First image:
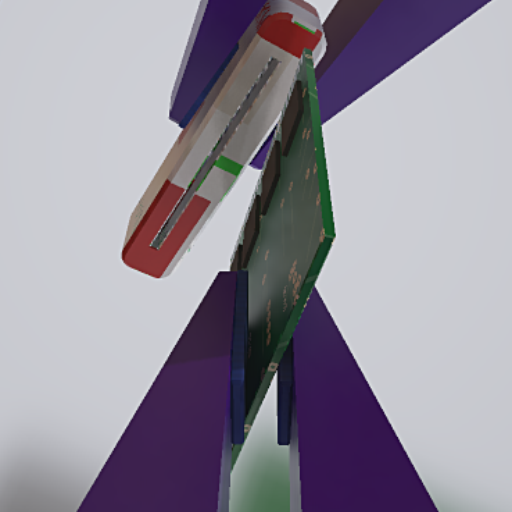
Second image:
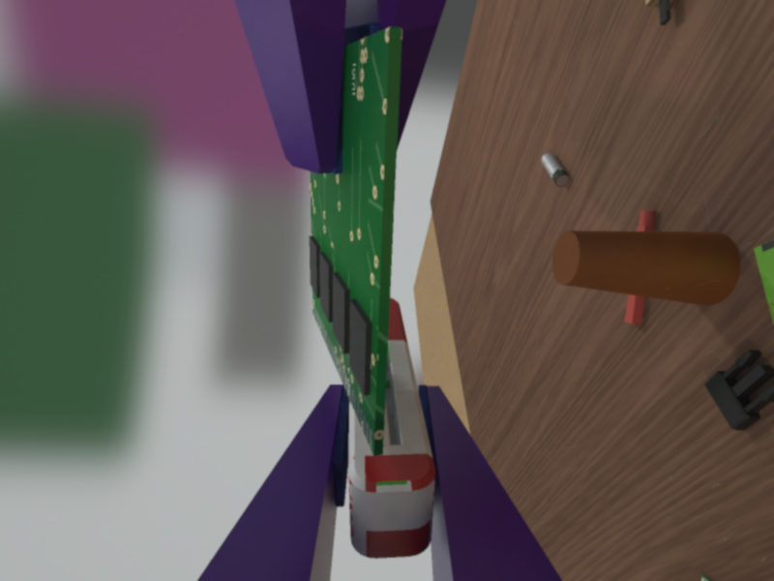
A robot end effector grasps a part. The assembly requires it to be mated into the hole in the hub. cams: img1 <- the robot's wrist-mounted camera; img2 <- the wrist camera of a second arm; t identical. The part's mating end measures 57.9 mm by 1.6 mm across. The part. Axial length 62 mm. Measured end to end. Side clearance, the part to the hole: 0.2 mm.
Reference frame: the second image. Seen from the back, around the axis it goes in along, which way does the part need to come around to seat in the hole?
Clockwise
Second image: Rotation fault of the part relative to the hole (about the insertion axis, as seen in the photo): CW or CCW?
CCW
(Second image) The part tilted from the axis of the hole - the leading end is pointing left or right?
Left
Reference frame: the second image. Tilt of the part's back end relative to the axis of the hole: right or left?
Right
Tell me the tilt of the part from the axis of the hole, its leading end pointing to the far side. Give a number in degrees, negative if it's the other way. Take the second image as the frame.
-1
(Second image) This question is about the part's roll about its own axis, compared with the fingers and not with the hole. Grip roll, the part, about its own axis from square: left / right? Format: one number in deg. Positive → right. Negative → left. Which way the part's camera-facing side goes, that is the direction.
-16
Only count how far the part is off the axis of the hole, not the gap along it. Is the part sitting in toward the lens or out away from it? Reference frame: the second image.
in
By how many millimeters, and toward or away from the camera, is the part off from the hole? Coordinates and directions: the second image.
8 mm toward the camera.
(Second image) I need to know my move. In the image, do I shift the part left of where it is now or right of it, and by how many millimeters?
Right of it, 11 mm
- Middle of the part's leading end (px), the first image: (267, 164)
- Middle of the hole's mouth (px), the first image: (209, 161)
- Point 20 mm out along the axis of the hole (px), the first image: (205, 213)
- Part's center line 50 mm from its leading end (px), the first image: (265, 327)
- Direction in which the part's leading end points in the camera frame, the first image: [0.03, -0.52, 0.86]
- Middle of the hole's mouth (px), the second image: (385, 359)
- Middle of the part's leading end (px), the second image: (339, 367)
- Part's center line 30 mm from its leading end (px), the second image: (339, 232)
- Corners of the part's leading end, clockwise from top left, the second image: (313, 315), (319, 314), (381, 451), (372, 453)
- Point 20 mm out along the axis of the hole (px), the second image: (386, 281)
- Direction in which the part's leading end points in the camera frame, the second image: [-0.04, 0.93, 0.36]
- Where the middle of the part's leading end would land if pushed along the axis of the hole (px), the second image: (339, 379)
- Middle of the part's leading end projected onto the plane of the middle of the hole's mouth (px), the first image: (266, 156)
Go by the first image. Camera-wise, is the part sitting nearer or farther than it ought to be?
nearer
